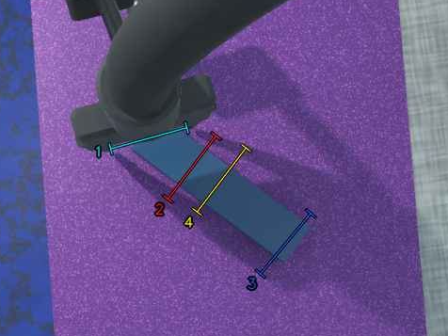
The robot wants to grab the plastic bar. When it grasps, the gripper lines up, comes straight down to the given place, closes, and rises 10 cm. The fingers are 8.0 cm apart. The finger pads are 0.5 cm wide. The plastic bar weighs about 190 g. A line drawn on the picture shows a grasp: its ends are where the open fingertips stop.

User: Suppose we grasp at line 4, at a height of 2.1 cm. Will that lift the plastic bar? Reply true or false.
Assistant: true
